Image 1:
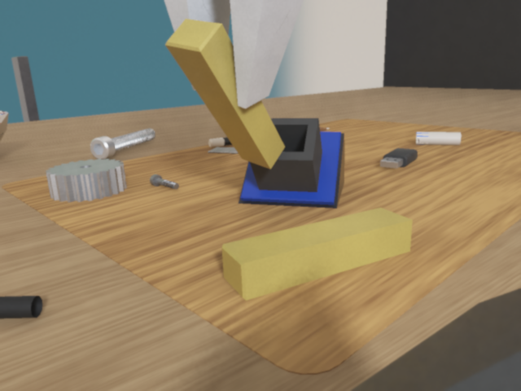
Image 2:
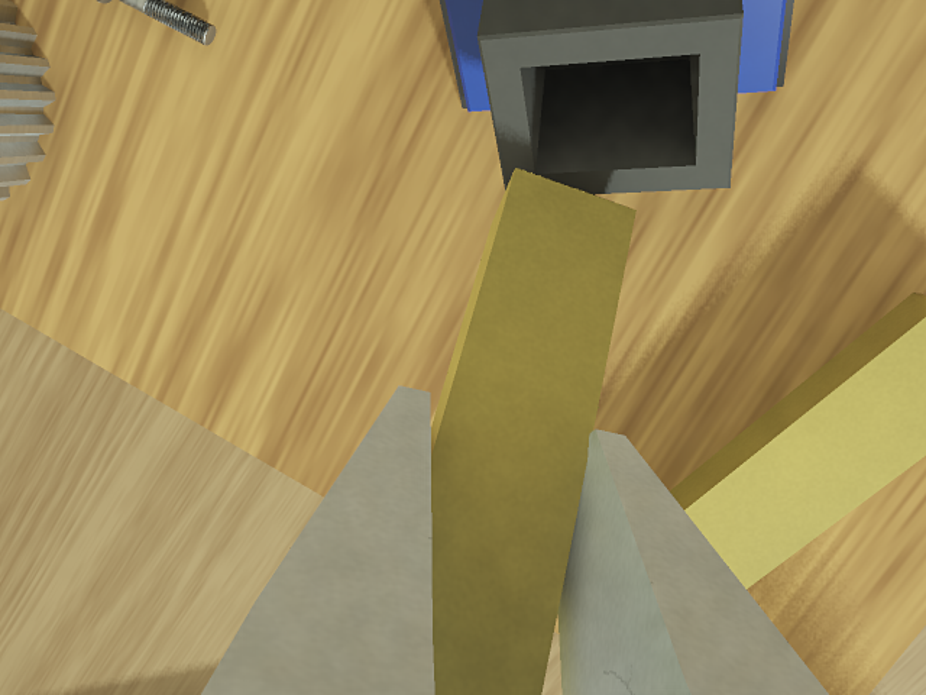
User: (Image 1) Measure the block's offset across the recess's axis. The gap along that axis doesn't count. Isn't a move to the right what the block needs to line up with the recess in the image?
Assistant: Yes

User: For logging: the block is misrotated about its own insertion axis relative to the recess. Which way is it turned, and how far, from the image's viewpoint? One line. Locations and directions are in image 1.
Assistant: clockwise 24 degrees

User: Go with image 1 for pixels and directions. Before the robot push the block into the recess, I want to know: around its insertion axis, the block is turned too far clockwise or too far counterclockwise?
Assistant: Too far clockwise

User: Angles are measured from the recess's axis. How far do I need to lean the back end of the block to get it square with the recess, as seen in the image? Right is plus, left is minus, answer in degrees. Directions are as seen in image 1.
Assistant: 10°

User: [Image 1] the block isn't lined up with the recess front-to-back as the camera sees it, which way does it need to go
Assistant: back, away from the camera

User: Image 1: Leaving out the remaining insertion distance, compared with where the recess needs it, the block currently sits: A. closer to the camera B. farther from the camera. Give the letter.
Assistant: A

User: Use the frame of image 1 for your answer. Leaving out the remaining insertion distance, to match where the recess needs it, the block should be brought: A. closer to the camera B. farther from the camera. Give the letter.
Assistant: B
